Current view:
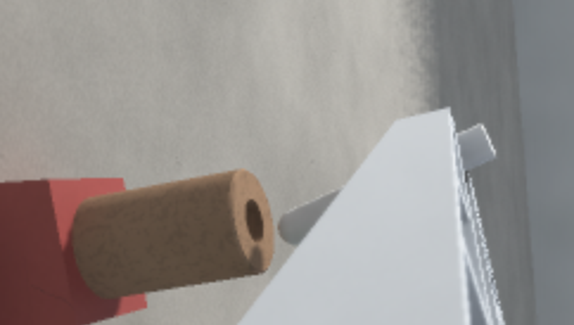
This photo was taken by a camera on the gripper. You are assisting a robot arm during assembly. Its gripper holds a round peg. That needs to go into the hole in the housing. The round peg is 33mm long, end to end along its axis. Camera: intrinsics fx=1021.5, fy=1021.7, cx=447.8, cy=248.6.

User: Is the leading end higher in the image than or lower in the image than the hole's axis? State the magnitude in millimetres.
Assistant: 3 mm lower
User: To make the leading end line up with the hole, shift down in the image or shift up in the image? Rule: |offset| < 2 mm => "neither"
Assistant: Up
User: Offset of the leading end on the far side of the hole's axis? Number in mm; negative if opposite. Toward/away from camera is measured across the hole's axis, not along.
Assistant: 2
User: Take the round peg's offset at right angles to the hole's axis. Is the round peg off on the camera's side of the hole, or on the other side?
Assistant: the other side
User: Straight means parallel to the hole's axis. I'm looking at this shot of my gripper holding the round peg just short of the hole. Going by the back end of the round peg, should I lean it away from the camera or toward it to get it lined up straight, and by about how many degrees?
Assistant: Toward the camera, 5°
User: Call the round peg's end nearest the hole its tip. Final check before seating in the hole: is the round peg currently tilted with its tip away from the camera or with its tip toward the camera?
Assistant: It is tilted with its tip 5° toward the camera.
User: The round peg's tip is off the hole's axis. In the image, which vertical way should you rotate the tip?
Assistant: Up
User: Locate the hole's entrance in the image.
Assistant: x=254, y=221
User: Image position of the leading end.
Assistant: x=280, y=234
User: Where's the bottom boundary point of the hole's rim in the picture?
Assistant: x=258, y=243
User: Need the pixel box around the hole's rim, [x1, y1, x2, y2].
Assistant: [245, 198, 263, 243]
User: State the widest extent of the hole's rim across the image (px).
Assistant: 45
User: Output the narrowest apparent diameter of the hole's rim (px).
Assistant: 17
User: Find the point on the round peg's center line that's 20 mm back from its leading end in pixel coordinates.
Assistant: x=406, y=177
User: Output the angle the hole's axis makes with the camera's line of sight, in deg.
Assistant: 69
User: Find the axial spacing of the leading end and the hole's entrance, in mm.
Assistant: 3
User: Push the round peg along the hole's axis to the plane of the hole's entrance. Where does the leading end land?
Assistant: x=262, y=237
